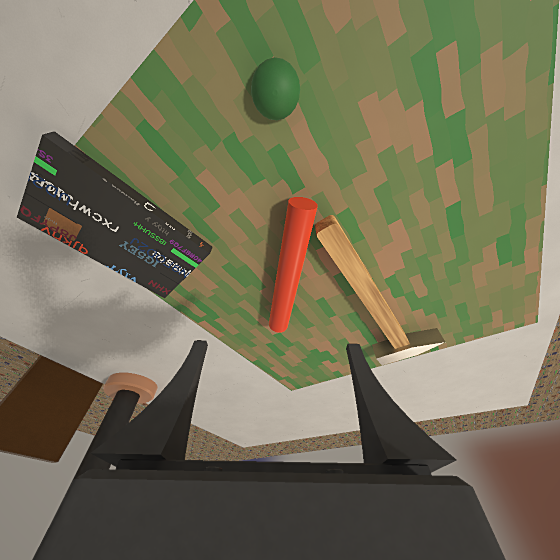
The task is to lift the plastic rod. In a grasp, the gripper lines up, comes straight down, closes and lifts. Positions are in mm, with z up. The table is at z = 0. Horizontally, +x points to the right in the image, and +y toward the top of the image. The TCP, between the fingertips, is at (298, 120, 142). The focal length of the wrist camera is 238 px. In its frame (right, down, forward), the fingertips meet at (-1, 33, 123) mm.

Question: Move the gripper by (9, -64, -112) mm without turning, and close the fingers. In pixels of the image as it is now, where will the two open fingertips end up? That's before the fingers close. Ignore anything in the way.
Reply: (254, 285) and (323, 287)

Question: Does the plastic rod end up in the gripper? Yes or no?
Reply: No
